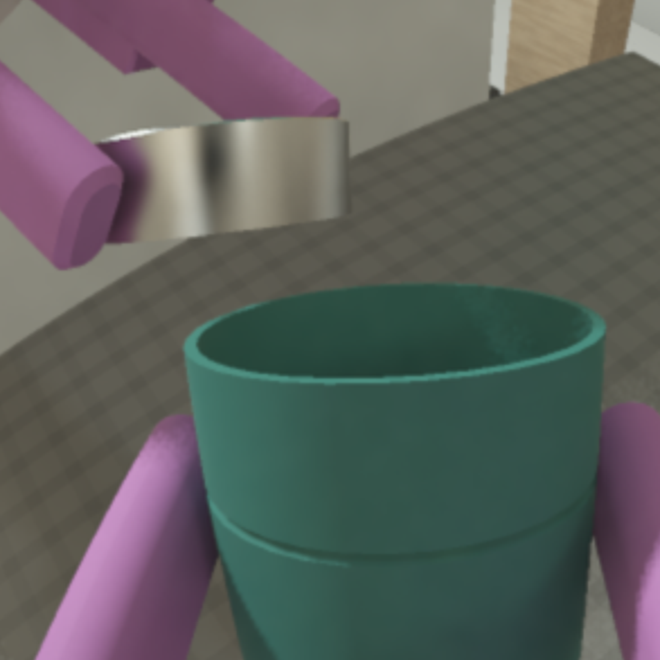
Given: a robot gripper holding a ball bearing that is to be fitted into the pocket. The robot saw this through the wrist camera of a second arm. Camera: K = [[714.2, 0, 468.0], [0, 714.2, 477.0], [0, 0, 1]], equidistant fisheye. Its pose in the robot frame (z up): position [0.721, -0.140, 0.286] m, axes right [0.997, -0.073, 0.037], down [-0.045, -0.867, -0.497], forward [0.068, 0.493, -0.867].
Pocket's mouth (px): (394, 318)
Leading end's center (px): (219, 223)
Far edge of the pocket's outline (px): (370, 286)
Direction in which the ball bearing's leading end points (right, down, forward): [0.01, 0.90, 0.43]
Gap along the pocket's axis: 10 mm
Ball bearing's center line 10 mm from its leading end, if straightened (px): (215, 166)
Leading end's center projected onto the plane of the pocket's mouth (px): (224, 279)

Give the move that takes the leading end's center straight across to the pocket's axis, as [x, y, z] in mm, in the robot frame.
[31.0, -33.3, 23.1]

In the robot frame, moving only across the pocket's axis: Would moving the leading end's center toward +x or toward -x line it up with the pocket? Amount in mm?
+x, 31 mm

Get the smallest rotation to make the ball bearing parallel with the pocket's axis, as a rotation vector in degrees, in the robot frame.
[0, 0, 0]

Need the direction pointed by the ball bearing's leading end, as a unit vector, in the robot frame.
[0.00, -0.57, -0.82]

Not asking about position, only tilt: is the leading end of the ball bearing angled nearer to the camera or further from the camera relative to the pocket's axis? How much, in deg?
0 deg

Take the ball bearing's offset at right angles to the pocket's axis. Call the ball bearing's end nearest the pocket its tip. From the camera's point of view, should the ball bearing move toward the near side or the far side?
Toward the near side.

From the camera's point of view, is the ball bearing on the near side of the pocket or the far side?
The far side.
